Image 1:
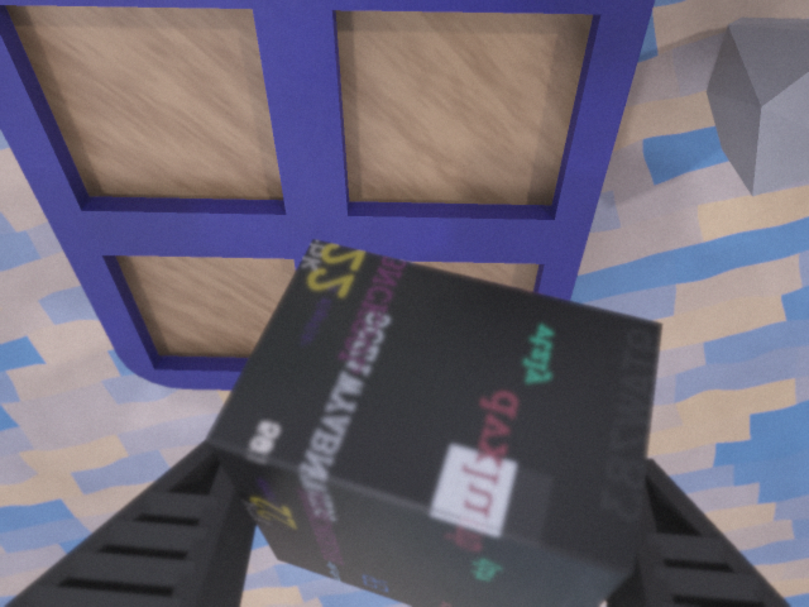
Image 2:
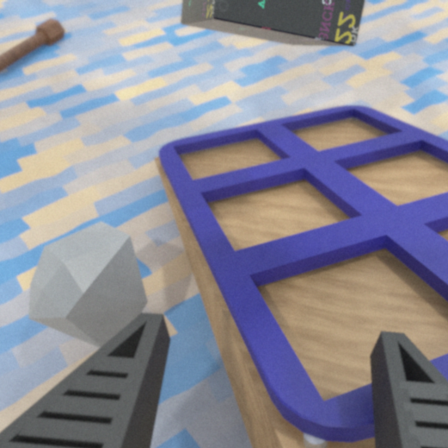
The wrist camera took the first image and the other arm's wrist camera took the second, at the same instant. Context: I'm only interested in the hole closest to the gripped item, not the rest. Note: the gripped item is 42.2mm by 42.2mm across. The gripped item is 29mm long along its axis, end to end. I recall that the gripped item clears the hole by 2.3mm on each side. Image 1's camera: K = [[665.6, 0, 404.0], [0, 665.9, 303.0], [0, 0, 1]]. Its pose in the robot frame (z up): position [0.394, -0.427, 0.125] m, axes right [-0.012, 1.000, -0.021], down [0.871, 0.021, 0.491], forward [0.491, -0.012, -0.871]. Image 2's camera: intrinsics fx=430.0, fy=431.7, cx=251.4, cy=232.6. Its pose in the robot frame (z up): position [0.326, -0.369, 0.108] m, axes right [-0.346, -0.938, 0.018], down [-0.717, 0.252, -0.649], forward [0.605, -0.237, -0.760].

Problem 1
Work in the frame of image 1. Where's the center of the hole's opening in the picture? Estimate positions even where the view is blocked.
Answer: (457, 128)

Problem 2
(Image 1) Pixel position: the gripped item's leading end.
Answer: (468, 368)

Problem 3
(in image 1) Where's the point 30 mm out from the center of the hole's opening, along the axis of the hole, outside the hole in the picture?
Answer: (462, 228)

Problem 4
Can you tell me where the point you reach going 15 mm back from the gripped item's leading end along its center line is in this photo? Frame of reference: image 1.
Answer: (438, 462)

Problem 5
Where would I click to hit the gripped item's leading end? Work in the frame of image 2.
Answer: (261, 34)

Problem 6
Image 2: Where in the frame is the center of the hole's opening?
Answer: (274, 203)

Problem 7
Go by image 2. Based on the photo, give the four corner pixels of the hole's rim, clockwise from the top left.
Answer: (200, 192), (304, 167), (362, 215), (234, 250)

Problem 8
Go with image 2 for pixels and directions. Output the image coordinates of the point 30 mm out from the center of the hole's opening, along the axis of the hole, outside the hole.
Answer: (269, 125)

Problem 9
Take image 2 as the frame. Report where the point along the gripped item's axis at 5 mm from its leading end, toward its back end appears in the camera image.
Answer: (263, 16)

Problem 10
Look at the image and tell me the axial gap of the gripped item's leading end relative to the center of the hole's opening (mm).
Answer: 58.3

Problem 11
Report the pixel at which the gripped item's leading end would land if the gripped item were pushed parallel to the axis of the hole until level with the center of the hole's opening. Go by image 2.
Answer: (273, 201)

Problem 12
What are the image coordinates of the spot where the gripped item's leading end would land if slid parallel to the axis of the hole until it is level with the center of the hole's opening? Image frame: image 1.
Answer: (456, 135)

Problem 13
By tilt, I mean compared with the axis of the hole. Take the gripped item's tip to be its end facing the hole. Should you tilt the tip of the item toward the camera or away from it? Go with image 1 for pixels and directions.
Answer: away

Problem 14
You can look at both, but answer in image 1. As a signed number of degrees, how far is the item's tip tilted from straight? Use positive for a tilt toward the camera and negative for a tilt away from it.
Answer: +4°

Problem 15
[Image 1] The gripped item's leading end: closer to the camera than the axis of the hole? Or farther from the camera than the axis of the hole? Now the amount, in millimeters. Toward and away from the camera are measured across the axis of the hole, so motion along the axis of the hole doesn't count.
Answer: 1.6 mm farther

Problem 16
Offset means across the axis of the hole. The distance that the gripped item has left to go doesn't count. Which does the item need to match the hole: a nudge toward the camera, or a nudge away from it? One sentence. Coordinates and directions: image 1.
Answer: It needs a nudge toward the camera.

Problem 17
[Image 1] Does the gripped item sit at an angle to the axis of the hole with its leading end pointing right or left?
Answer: right

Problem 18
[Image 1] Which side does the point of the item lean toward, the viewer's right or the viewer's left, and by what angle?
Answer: The viewer's right, 17°

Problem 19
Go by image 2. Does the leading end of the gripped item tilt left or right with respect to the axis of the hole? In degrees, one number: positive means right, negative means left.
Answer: -14

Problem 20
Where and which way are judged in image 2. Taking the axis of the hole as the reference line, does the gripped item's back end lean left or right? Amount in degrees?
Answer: 14 degrees right

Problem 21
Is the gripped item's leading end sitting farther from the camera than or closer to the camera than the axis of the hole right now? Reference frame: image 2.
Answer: farther

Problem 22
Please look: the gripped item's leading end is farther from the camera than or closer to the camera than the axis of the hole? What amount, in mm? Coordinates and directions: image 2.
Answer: 1.5 mm farther
